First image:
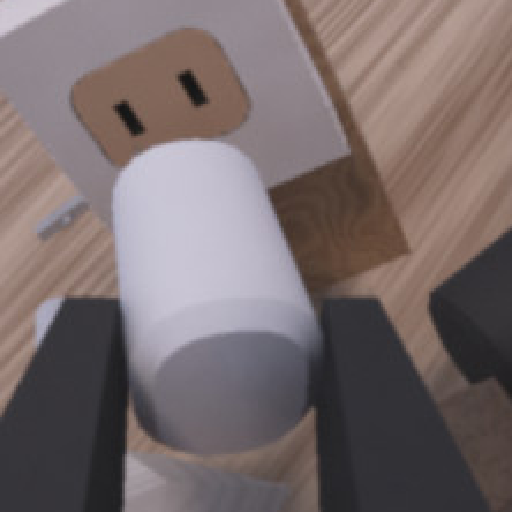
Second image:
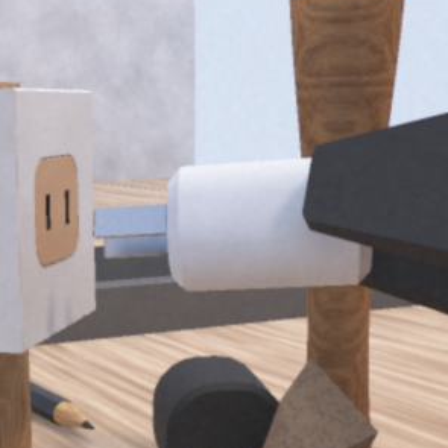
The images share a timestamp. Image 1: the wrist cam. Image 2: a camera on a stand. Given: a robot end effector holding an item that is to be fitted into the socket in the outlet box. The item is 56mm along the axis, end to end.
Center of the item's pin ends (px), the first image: [174, 156]
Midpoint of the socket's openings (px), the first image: [160, 104]
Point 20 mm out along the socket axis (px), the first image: [162, 170]
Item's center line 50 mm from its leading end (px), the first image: [223, 364]
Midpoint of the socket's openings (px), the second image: [57, 209]
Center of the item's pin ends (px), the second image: [99, 233]
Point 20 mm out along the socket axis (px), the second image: [147, 209]
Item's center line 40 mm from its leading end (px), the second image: [289, 223]
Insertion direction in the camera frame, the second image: [-0.94, -0.04, 0.35]
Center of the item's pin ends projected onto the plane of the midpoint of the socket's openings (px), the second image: [58, 233]
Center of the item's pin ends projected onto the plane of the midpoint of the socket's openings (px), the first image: [173, 126]
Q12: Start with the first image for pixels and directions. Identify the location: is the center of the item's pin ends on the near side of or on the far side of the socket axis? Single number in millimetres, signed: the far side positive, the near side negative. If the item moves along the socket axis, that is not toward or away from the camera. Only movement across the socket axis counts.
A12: 4.8
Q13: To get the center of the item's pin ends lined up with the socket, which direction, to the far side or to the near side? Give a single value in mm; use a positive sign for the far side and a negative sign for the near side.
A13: -4.8
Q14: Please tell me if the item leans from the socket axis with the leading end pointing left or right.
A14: Left
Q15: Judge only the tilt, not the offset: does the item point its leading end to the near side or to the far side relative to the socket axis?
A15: Far side
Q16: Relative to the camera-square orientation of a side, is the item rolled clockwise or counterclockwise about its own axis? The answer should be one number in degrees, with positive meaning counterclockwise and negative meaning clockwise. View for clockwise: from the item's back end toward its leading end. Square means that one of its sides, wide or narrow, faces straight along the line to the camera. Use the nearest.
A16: -9
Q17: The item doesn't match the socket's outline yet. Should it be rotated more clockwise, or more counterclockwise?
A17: It should be rotated more counterclockwise.
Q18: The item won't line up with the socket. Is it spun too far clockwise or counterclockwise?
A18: It's spun 26° too far clockwise.
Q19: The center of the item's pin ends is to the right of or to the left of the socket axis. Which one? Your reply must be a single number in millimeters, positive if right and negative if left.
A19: 2.0
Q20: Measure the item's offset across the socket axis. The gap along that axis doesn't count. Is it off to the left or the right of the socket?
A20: right
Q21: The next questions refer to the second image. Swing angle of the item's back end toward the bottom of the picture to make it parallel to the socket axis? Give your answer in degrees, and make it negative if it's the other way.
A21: 3
